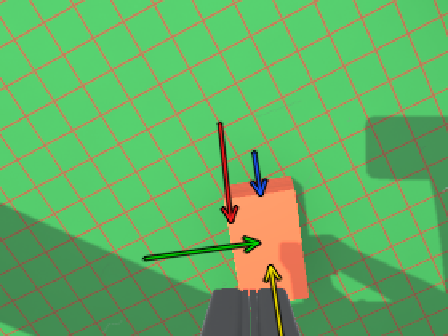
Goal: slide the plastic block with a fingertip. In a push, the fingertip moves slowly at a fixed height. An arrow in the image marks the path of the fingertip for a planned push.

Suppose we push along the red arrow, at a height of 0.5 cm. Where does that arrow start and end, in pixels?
From (219, 123) to (231, 220)

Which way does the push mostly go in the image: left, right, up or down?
down

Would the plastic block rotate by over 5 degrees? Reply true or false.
true
